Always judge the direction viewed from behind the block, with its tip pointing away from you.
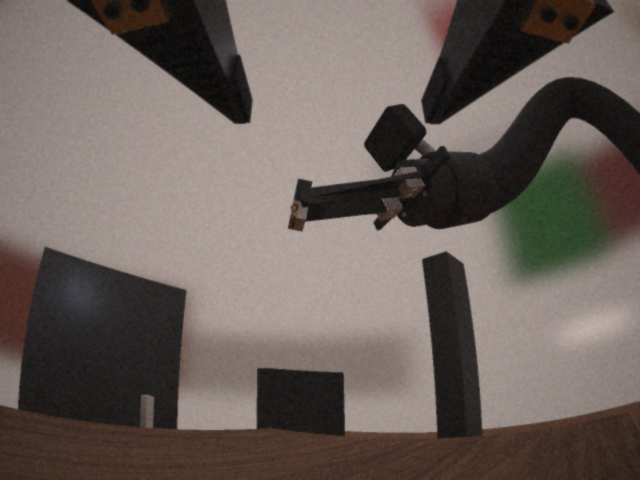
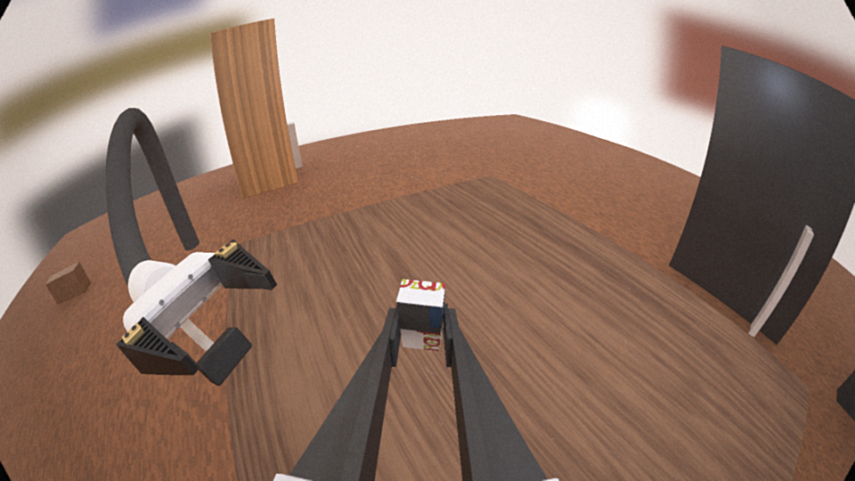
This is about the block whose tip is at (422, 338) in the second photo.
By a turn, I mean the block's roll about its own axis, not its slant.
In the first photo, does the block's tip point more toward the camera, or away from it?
toward

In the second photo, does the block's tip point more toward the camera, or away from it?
away

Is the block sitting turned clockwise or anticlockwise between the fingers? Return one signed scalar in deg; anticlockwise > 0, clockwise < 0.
-8
